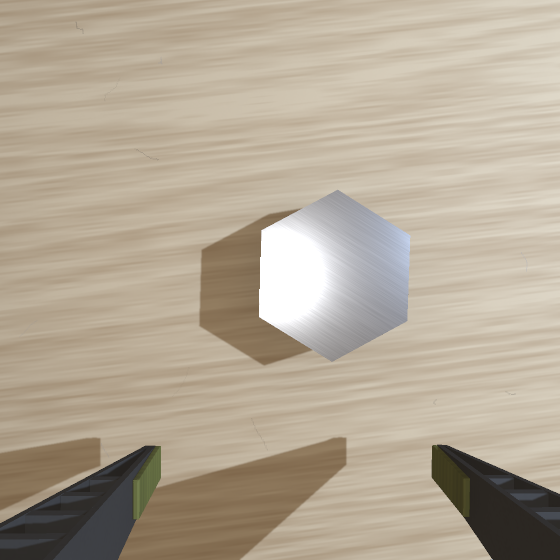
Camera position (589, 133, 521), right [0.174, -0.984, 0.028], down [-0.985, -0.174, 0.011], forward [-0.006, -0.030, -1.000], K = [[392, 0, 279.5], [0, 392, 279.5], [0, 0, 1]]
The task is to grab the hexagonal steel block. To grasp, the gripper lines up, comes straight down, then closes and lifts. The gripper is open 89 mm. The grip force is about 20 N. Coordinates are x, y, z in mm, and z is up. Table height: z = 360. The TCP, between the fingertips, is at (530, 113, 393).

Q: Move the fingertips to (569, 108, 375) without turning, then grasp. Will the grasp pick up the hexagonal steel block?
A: No.

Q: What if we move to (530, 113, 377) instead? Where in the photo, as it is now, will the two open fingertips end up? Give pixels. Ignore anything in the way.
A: (172, 441) and (413, 441)

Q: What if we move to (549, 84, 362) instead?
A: (260, 391) and (476, 391)
